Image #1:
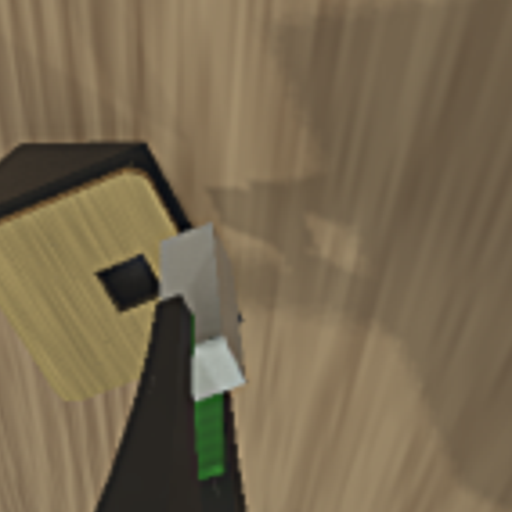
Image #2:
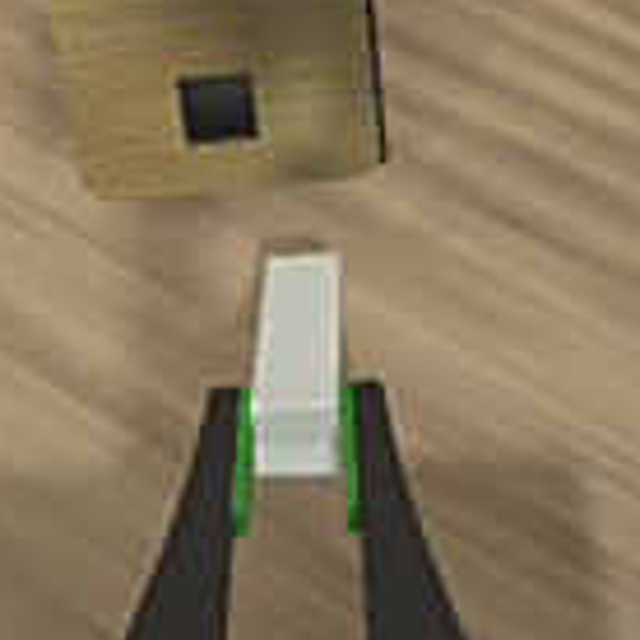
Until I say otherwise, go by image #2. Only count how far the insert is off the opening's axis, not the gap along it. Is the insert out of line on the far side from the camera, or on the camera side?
On the far side from the camera, 20 mm.
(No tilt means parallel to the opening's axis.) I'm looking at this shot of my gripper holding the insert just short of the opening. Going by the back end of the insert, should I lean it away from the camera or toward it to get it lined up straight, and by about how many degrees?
Toward the camera, 2.3°
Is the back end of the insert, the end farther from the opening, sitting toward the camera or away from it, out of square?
Away from it
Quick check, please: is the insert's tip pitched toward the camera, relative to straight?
Yes
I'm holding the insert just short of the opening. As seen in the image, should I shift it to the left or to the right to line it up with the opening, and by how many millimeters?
To the left, 16 mm
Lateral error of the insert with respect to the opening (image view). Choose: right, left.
Right
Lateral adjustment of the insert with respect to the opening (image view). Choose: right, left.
Left
